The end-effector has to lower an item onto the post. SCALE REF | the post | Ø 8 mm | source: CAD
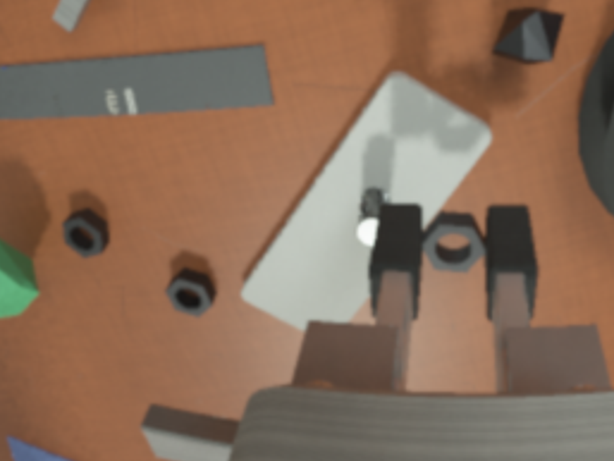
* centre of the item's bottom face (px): [453, 233]
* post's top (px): [373, 232]
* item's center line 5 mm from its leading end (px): [453, 245]
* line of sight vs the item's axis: 33.0°
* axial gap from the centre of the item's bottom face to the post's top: 2.9 mm
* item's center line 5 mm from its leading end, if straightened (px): [455, 245]
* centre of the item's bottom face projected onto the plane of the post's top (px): [452, 227]
